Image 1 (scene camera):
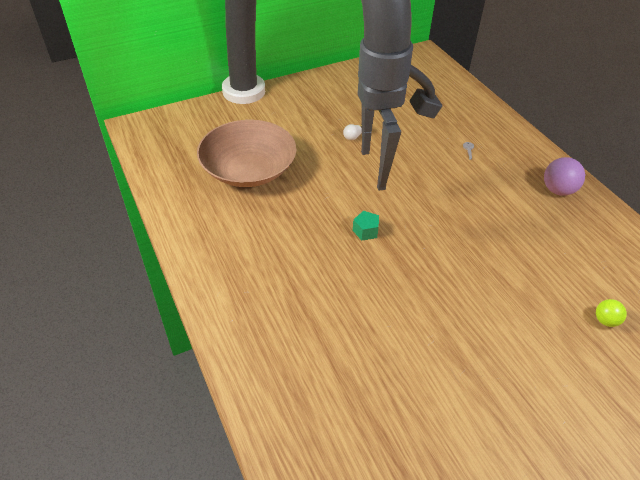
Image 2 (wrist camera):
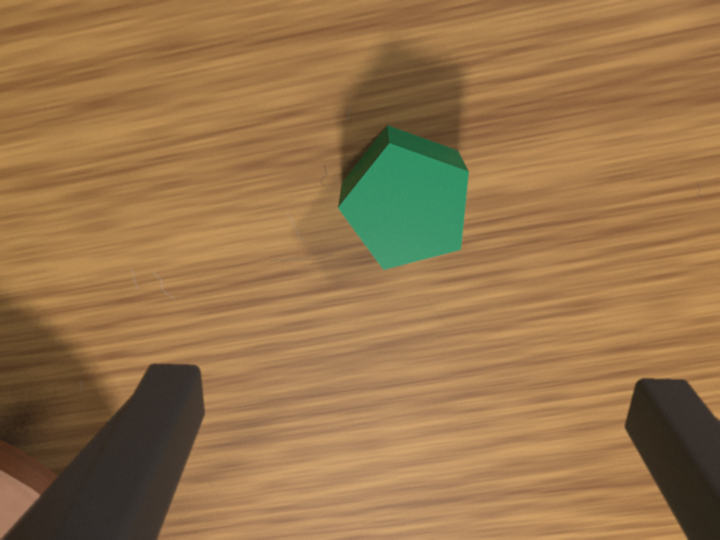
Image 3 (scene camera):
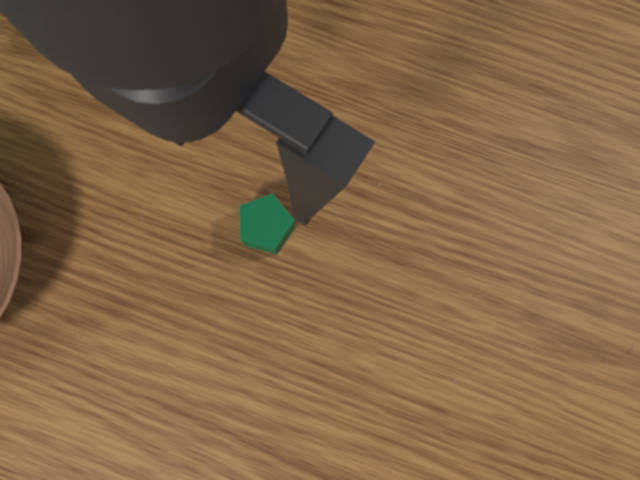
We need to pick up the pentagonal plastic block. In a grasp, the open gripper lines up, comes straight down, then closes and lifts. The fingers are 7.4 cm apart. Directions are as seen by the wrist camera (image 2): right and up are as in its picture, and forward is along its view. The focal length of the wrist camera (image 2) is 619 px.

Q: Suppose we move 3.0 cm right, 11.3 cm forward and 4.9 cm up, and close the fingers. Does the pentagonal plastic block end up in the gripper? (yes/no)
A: no

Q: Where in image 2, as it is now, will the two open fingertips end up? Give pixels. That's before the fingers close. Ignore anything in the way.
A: (368, 192) and (576, 199)
